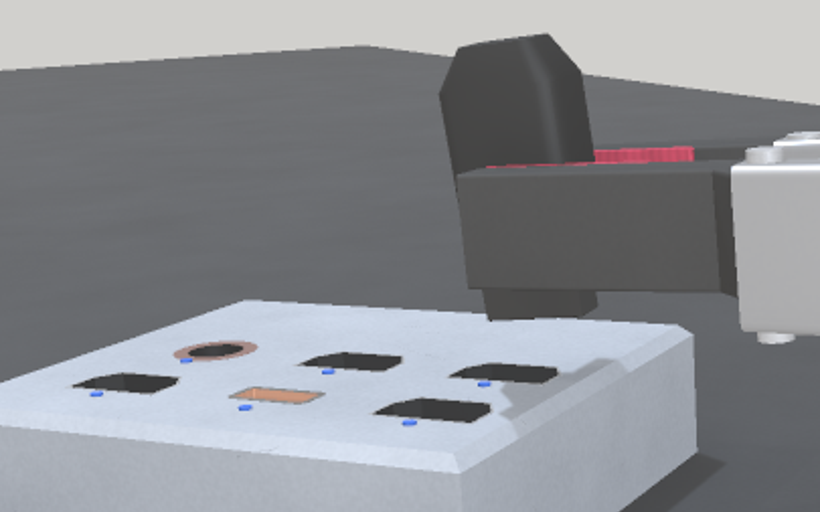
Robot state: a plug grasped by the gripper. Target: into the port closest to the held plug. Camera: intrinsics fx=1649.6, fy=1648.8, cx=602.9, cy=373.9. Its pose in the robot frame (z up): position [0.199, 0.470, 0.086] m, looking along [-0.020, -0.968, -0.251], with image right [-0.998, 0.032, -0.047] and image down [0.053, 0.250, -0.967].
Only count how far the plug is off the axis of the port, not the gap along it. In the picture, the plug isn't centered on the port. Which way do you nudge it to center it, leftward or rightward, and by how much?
Leftward, 6.6 mm
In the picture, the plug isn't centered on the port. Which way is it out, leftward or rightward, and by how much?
Rightward, 6.6 mm
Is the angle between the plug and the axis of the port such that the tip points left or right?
Right
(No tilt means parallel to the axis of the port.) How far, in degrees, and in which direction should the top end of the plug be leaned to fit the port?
6° to the right
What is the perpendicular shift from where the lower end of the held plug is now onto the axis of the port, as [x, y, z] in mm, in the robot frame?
[6.7, -3.2, 0.0]
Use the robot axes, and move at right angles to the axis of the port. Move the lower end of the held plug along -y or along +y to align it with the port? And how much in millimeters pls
-y, 3.2 mm
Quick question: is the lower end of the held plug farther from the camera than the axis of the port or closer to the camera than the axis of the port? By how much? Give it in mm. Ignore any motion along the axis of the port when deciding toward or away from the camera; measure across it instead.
Closer, 3.4 mm
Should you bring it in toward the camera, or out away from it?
Out away from it
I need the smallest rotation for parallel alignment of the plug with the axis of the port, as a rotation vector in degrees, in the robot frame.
[0, -6, 0]
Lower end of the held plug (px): (548, 311)
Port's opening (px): (508, 372)
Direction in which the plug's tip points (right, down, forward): [0.15, 0.96, 0.25]
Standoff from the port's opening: 10.0 mm
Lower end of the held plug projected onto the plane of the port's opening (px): (552, 375)
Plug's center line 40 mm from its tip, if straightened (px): (533, 40)
